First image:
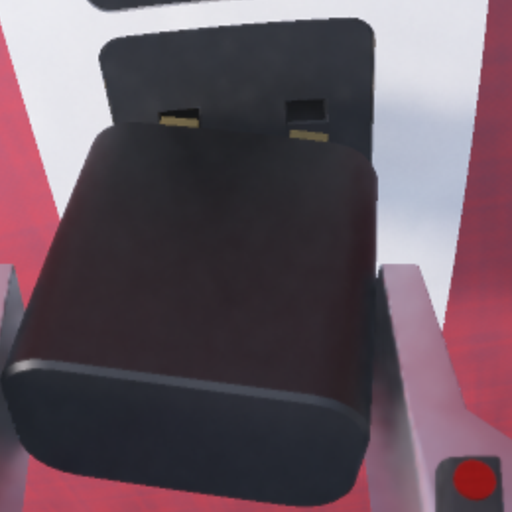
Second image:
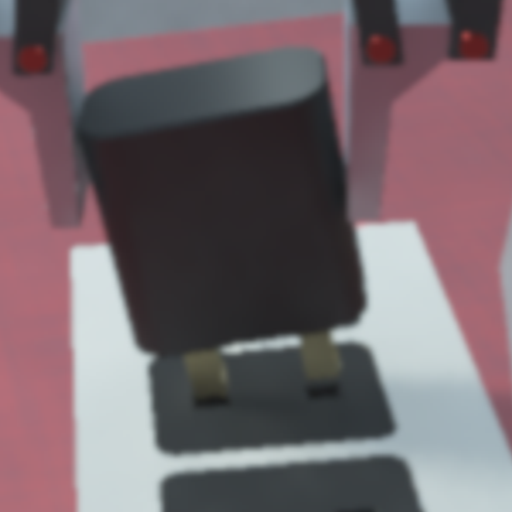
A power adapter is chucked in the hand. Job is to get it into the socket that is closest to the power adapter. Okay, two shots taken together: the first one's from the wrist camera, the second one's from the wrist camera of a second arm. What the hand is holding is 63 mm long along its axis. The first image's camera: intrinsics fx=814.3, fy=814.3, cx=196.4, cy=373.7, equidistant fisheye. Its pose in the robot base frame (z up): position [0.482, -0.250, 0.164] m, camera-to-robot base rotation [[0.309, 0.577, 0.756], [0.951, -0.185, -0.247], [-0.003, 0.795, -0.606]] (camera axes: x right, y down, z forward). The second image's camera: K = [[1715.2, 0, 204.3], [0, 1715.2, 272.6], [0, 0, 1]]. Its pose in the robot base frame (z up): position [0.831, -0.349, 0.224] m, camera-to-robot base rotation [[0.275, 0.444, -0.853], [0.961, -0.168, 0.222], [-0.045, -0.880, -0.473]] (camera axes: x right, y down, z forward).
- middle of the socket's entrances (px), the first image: [243, 116]
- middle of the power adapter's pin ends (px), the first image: [244, 131]
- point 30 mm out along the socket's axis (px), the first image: [251, 232]
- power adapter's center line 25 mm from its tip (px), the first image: [224, 230]
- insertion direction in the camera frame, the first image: [0.00, -0.80, 0.61]
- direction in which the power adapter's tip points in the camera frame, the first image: [0.16, -0.80, 0.58]
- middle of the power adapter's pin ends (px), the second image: [267, 382]
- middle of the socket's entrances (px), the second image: [267, 395]
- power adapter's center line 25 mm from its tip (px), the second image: [242, 271]
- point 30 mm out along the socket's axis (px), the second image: [263, 258]
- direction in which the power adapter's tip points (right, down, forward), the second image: [0.20, 0.85, 0.48]
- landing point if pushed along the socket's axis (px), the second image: [267, 398]
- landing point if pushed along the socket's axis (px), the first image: [243, 120]
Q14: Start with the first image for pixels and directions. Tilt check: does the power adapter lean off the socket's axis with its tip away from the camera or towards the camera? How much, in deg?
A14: 0°
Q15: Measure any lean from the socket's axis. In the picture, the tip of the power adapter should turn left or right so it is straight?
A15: left
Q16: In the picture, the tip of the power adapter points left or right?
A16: right
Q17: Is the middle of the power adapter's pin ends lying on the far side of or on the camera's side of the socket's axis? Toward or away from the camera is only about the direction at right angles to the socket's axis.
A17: far side
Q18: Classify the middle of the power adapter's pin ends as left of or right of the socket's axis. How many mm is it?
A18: 0.1 mm left
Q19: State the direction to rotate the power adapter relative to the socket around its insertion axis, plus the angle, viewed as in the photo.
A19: counterclockwise, 7°
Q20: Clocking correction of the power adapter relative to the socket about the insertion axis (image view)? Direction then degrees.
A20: CCW 7 deg
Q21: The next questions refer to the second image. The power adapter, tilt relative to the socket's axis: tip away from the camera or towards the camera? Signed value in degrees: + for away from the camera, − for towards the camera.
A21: 1
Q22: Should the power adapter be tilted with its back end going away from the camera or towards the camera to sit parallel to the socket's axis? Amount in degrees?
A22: 1° away
